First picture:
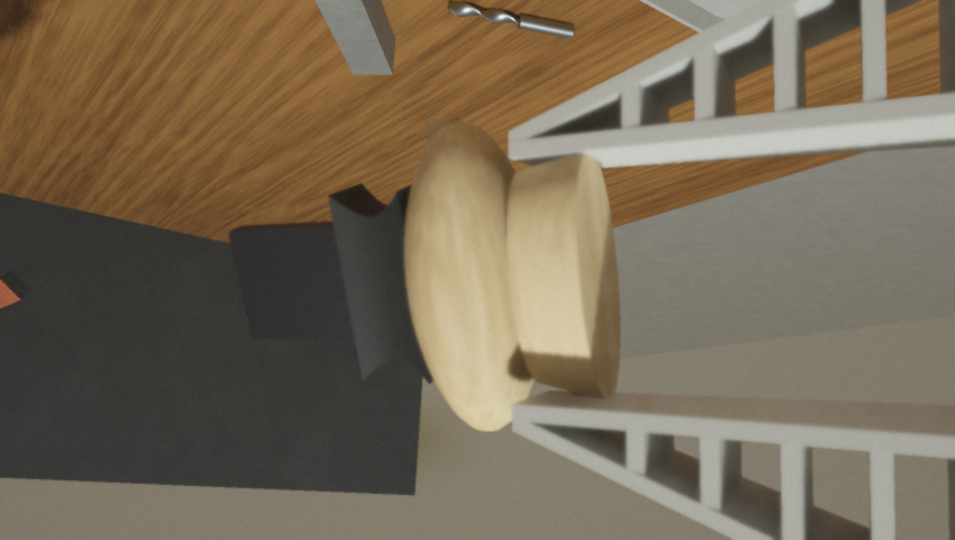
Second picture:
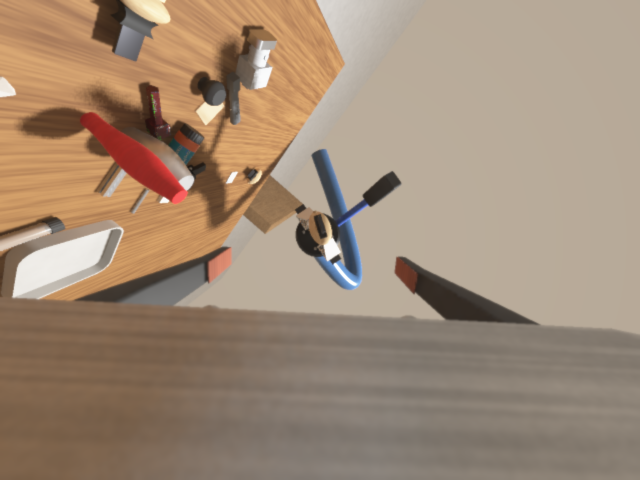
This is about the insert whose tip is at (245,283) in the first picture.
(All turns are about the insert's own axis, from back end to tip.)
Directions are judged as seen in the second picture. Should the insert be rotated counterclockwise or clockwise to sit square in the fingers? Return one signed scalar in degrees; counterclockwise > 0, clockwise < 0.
17

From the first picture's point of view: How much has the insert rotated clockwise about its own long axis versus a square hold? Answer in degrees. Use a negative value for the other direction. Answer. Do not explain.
-17
